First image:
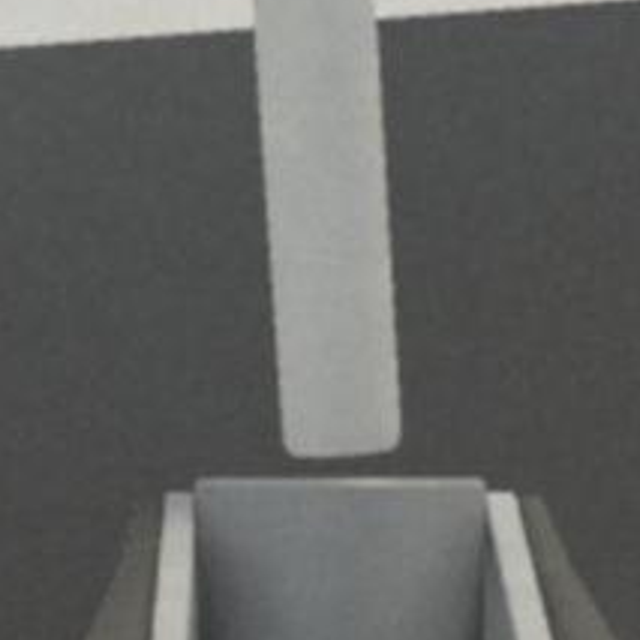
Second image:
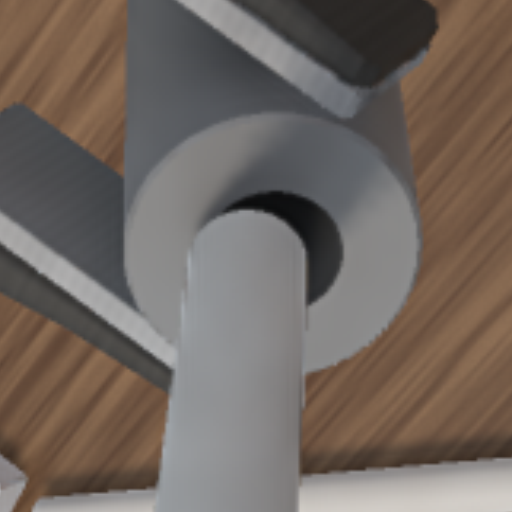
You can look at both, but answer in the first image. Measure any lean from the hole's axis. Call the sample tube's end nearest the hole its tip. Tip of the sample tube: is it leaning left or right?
Right.
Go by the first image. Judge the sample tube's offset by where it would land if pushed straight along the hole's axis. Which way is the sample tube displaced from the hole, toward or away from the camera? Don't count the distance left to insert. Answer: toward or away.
toward
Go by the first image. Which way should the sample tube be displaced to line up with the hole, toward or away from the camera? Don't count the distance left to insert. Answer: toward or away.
away
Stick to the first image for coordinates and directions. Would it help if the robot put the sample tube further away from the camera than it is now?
Yes
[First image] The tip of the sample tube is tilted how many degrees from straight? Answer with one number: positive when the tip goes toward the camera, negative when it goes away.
-6.7°
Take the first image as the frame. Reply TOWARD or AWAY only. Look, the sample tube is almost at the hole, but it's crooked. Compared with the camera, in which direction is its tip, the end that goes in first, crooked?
AWAY
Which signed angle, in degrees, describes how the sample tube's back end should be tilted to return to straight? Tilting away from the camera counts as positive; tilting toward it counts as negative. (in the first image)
+6.7°
